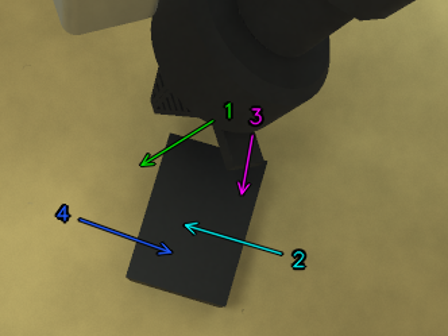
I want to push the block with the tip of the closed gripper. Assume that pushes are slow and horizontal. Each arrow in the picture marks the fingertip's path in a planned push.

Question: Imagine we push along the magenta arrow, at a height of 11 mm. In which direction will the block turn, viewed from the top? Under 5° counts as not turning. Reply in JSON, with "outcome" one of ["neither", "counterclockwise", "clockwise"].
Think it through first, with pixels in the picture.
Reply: The push goes from (252, 135) to (241, 193).
In the picture, it goes mostly down.
The center of mass is at (195, 224).
The push's line passes right of the center of mass.
Pushing down, right of the center of mass, turns it clockwise.
Answer: {"outcome": "clockwise"}
